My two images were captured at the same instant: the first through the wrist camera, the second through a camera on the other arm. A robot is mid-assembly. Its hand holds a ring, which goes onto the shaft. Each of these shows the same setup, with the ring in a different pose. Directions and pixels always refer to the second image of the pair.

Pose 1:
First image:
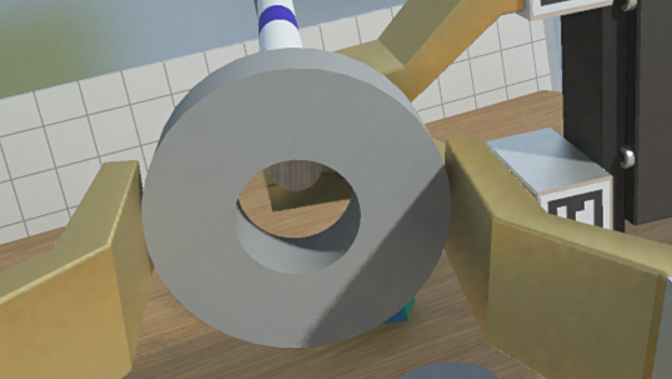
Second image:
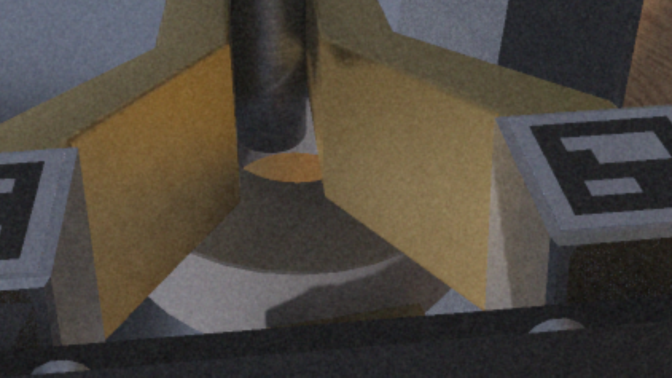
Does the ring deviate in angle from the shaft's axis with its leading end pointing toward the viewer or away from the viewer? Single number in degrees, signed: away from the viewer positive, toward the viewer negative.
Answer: -1
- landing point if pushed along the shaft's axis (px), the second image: (296, 125)

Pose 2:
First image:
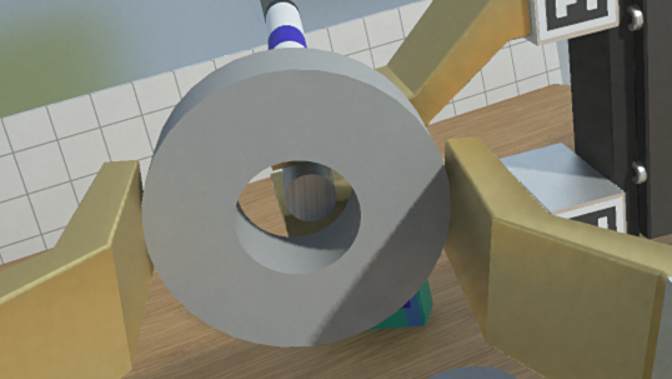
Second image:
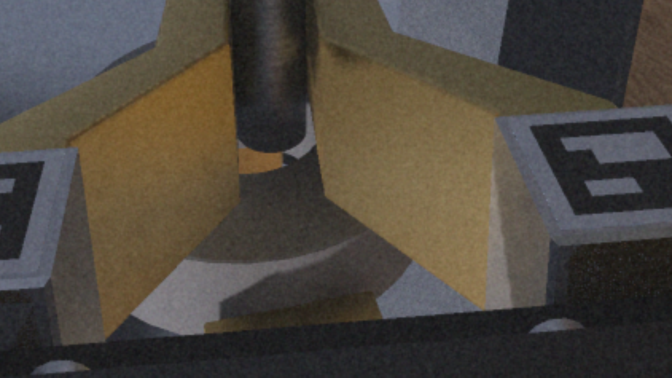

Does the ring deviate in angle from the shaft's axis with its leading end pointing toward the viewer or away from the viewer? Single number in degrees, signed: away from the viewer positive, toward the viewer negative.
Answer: 0
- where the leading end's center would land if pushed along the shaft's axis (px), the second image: (246, 120)

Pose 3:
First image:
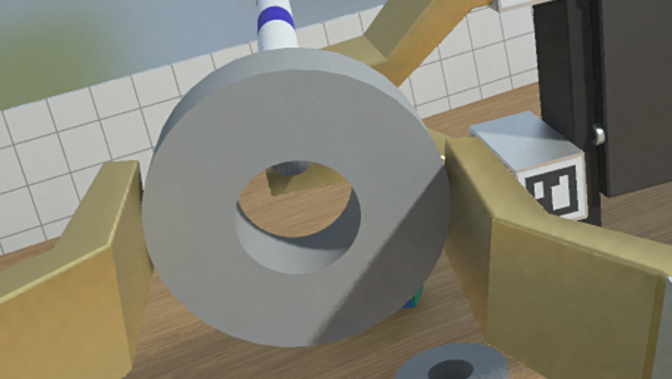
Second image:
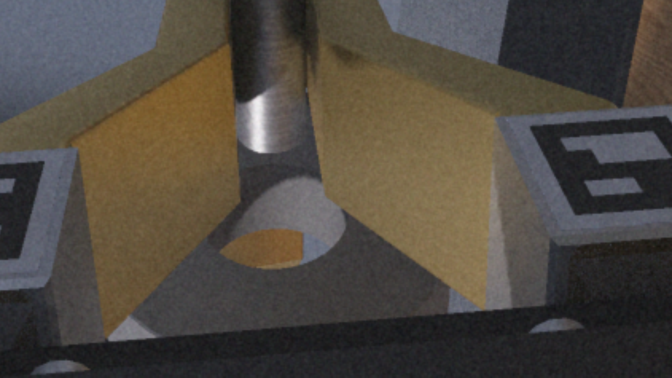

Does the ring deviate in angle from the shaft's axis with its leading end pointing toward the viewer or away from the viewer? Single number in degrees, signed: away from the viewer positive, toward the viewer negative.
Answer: 0
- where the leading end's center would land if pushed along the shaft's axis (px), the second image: (271, 130)
